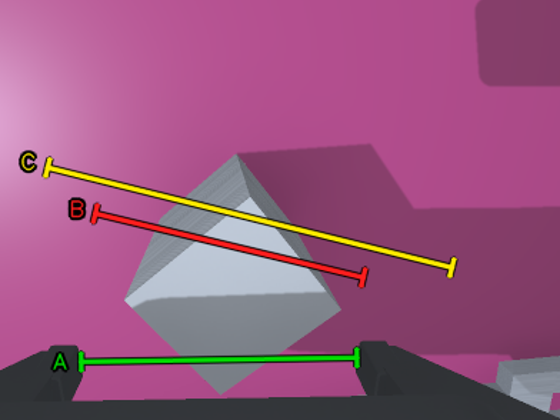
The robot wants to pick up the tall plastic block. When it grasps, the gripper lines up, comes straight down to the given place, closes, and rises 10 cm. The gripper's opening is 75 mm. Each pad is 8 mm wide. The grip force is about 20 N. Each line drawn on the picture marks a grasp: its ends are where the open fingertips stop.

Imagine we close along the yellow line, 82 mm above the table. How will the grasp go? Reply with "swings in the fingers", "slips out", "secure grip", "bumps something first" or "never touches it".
never touches it
